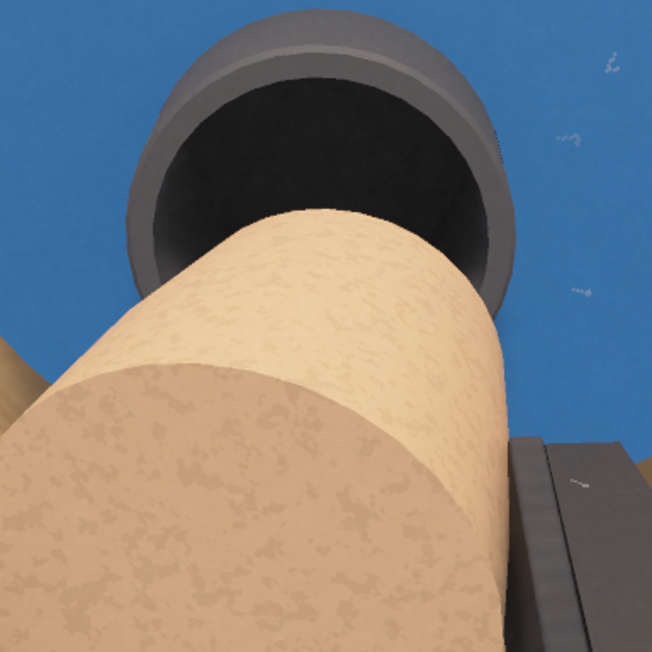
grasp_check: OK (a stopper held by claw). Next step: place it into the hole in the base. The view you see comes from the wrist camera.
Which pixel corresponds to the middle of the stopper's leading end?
(335,373)
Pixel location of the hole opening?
(321,249)
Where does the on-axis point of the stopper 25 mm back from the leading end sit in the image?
(225,614)
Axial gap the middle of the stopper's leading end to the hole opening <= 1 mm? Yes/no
No
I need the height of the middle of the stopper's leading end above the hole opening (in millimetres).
18.6 mm
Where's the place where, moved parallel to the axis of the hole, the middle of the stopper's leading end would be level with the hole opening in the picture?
(341,258)
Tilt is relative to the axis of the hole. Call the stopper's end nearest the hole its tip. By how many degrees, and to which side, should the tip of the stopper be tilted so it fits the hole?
10° to the left
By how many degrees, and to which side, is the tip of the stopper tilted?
10° to the right
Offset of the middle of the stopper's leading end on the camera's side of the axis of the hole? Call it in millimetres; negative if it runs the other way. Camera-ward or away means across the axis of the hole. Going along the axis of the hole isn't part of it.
-0.6
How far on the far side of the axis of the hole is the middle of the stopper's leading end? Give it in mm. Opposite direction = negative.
0.6
